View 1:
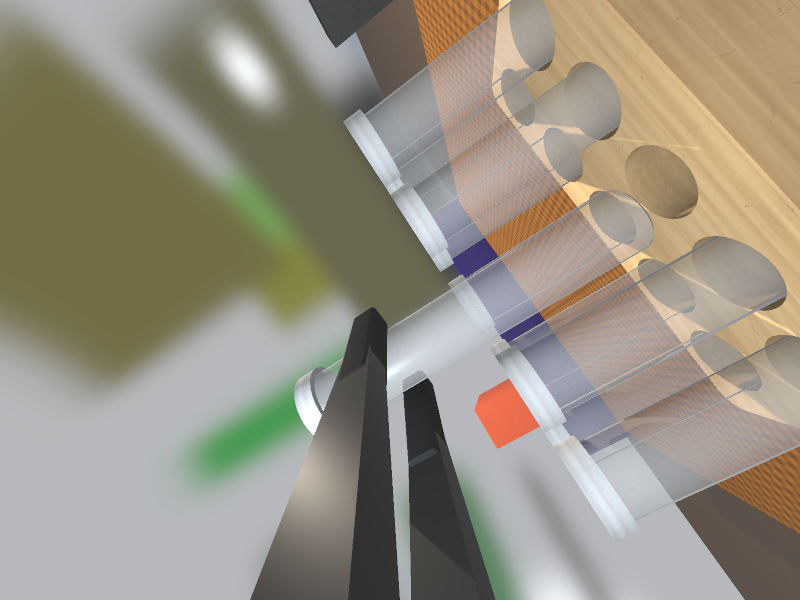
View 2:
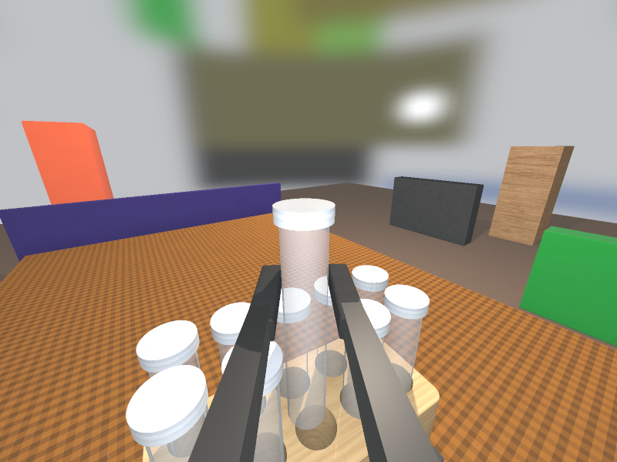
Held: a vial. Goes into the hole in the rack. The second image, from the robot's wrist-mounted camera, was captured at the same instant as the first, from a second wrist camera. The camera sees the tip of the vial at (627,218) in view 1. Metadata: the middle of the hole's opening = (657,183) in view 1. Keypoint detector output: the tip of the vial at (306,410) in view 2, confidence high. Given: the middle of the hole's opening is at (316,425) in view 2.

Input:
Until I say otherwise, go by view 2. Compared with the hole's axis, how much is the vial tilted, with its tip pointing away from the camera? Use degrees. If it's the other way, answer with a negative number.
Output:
0
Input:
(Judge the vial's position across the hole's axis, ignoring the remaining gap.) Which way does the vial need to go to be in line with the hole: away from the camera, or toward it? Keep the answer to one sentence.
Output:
It needs to go toward the camera.
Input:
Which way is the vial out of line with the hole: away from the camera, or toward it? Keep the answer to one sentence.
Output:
It is out of line away from the camera.
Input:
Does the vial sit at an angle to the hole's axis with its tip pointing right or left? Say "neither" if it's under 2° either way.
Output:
neither
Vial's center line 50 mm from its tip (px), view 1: (489,302)
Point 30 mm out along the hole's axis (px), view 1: (567,239)
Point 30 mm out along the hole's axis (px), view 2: (316,389)
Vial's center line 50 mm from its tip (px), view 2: (305,343)
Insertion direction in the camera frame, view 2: [0.01, 0.94, 0.33]
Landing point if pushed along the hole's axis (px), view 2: (306,422)
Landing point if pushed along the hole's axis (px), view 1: (658,199)
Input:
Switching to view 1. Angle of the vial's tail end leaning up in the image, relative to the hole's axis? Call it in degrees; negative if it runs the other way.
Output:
0
